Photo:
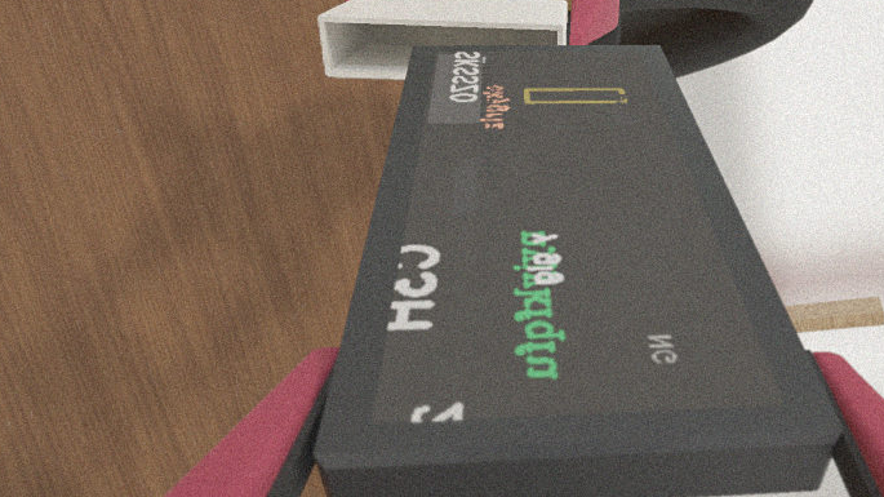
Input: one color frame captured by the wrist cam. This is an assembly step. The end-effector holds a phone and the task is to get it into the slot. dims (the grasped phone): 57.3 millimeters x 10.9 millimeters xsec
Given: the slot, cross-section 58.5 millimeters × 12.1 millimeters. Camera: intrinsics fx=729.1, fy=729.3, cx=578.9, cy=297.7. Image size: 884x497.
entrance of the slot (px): [442, 51]
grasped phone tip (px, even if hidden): [538, 66]
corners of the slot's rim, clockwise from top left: [324, 21], [557, 30], [556, 79], [330, 71]
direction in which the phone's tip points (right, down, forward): [-0.09, -0.63, 0.77]
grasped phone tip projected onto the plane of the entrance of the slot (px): [541, 54]
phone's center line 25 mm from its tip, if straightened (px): [532, 92]
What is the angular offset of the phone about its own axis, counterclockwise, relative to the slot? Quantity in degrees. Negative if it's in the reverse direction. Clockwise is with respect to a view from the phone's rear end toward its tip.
1
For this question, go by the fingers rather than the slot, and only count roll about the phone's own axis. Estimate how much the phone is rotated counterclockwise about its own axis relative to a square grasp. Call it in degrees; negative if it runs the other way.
-1
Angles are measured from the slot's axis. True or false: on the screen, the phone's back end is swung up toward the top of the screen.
False
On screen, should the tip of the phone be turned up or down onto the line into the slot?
down
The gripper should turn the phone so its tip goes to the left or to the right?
So the tip goes to the right.
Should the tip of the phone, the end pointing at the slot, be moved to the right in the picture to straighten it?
Yes
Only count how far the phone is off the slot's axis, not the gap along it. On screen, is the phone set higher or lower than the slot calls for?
lower
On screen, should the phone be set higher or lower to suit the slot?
higher
